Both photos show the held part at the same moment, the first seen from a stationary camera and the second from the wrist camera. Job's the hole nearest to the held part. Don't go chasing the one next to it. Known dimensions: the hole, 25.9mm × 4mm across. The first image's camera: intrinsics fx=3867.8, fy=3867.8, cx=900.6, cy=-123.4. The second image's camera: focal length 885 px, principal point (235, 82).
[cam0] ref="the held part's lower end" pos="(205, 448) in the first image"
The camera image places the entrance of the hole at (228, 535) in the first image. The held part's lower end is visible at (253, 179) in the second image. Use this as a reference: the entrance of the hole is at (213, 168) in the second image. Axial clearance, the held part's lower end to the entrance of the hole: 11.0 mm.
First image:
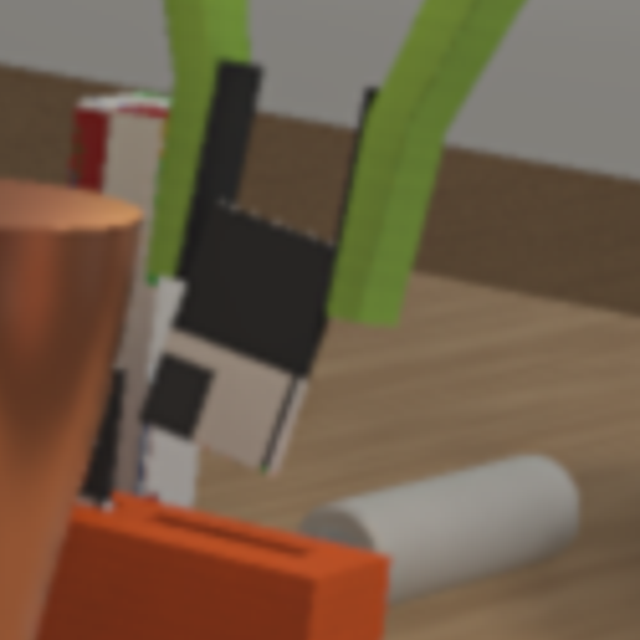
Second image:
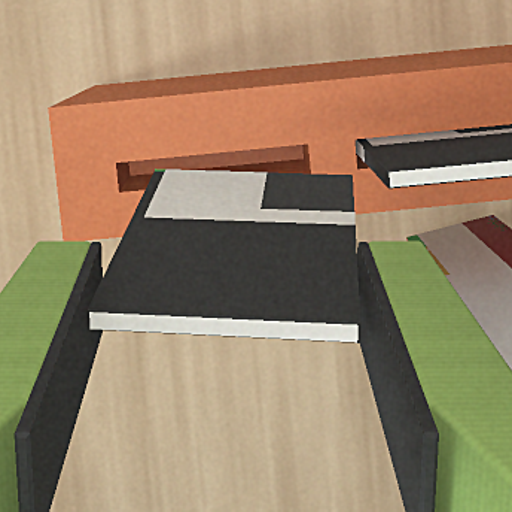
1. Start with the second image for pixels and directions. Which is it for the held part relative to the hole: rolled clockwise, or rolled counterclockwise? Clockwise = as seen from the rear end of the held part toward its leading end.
Clockwise
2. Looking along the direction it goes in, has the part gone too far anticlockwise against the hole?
No
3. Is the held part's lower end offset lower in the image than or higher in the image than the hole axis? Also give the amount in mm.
Higher, 1 mm
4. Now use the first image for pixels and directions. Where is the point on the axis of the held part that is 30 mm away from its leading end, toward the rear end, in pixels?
(278, 238)
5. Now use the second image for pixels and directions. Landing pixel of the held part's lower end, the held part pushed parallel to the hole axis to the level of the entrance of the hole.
(251, 164)
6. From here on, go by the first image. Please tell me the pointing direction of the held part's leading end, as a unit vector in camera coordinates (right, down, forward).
[-0.32, 0.94, -0.09]
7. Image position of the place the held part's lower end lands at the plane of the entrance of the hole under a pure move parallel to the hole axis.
(197, 527)
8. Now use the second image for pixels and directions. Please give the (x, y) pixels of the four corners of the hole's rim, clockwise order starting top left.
(115, 162), (308, 143), (311, 173), (118, 192)
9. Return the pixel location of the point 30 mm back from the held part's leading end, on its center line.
(224, 314)
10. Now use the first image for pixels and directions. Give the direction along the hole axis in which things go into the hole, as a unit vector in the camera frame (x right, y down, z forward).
[-0.11, 0.99, 0.05]
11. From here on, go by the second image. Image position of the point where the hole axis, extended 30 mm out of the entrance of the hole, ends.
(206, 219)
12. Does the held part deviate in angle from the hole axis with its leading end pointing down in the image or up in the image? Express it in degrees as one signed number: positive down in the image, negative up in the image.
-13
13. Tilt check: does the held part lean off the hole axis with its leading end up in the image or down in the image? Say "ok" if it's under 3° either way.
Up
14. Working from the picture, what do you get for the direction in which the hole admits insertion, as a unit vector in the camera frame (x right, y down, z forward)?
[0.00, -0.07, 1.00]
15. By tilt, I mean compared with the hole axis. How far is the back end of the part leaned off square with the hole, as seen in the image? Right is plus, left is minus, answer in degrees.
-6°
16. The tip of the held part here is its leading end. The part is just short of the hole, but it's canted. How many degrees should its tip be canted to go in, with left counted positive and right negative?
+6°
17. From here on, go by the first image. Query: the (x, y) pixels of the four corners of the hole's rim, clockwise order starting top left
(141, 518), (159, 514), (315, 551), (298, 556)
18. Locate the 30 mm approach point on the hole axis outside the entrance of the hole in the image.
(251, 317)
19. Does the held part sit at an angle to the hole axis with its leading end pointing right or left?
Left
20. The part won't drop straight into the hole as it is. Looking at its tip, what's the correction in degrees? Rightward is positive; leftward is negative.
+13°
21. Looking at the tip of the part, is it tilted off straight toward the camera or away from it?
Toward
